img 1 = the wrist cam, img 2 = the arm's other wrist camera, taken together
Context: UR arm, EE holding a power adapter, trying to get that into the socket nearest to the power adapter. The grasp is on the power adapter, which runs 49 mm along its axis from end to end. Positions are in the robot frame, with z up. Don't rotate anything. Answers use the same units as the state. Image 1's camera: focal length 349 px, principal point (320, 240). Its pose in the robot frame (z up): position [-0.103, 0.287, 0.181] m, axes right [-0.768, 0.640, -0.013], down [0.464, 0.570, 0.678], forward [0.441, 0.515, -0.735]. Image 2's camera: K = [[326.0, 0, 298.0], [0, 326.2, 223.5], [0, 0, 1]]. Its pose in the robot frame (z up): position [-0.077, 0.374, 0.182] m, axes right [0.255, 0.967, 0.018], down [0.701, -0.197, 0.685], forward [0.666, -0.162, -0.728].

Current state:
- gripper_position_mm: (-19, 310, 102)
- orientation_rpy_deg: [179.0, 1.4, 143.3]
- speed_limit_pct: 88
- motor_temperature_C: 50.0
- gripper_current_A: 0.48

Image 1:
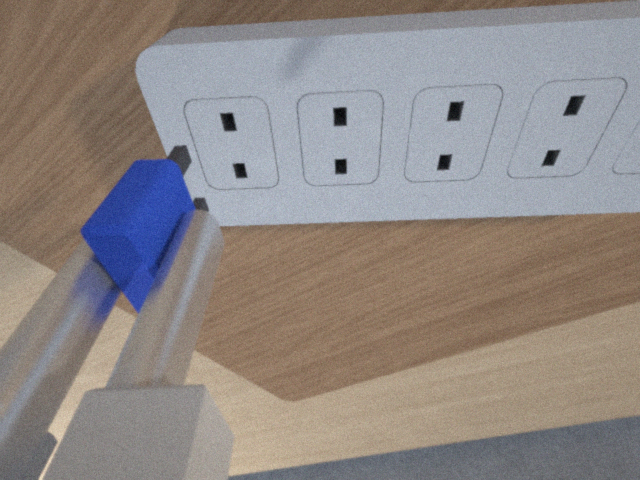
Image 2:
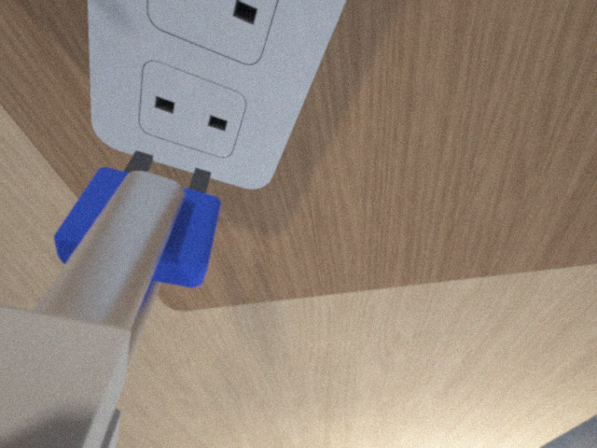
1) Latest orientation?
[179.0, 1.4, 143.3]
